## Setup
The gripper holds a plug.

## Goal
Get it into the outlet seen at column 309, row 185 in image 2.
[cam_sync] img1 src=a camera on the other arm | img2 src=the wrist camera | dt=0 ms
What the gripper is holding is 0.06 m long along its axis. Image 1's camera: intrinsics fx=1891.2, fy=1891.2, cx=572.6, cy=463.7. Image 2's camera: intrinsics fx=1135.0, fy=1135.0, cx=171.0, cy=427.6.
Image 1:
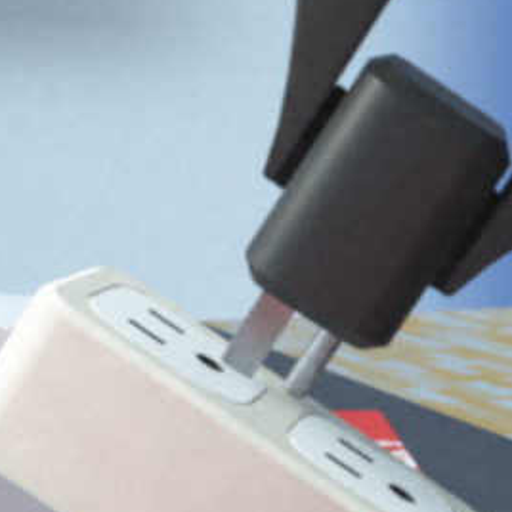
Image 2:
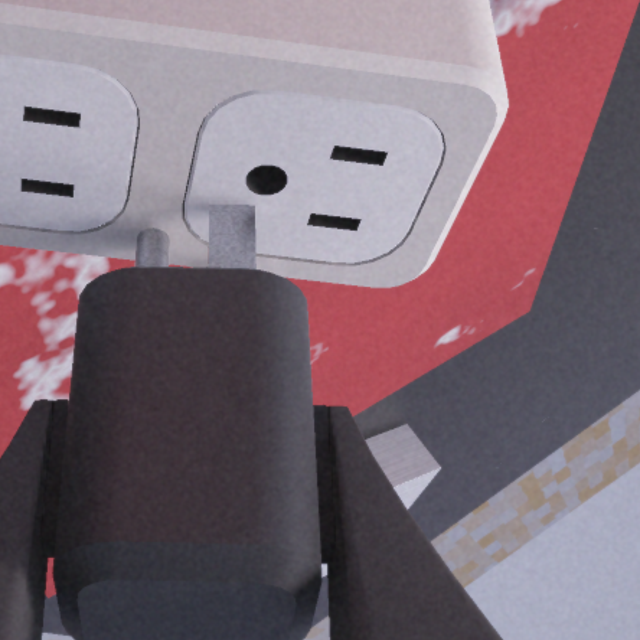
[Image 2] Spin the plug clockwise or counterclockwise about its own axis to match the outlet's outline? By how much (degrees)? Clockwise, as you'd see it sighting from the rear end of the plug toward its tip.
Clockwise, 8.0°

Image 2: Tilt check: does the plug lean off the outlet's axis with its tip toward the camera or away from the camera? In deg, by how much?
Away, 1.3°

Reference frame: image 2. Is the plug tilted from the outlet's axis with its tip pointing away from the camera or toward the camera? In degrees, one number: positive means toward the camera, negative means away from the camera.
-1.3

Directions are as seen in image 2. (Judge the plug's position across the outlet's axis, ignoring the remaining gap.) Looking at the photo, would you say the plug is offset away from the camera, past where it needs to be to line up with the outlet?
Yes

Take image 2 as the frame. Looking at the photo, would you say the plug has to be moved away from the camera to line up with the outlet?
No

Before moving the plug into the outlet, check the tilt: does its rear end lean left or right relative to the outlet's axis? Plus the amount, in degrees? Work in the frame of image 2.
Right, 0.1°

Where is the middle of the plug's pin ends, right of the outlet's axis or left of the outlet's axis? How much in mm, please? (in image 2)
Left, 16.1 mm
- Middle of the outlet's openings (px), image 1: [181, 343]
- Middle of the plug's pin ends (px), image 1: [264, 375]
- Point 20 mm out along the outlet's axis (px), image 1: [242, 248]
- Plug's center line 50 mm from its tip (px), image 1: [416, 145]
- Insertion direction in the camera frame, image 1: [-0.57, 0.80, 0.20]
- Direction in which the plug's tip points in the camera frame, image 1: [-0.57, 0.79, 0.22]
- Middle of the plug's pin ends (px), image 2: [194, 238]
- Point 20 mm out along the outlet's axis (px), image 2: [315, 300]
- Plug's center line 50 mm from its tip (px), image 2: [187, 546]
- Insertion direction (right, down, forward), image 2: [0.03, -0.84, 0.55]
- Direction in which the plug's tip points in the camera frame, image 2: [0.03, -0.83, 0.56]
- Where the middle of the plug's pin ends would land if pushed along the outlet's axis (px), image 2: [194, 236]
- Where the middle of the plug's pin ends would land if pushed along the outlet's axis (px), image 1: [263, 376]

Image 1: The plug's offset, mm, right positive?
15.1 mm

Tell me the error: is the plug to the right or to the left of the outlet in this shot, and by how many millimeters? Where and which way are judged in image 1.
To the right, 15.1 millimeters
